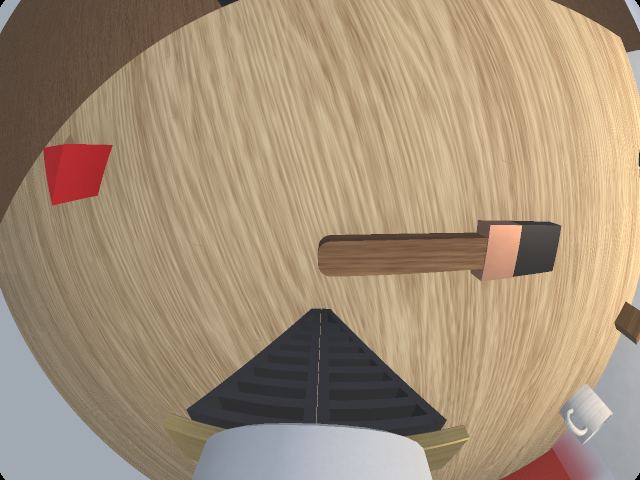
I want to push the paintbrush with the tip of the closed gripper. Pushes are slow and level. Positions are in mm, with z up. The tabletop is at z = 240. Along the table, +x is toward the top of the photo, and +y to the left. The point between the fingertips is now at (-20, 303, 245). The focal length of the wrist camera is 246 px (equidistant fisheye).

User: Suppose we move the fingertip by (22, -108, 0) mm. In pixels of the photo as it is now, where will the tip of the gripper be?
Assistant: (493, 276)

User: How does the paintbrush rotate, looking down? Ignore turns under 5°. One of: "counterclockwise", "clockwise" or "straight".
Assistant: straight

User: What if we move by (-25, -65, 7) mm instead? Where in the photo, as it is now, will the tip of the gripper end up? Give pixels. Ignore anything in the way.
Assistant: (424, 352)

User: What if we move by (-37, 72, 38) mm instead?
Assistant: (194, 393)

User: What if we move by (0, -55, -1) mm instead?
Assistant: (413, 313)
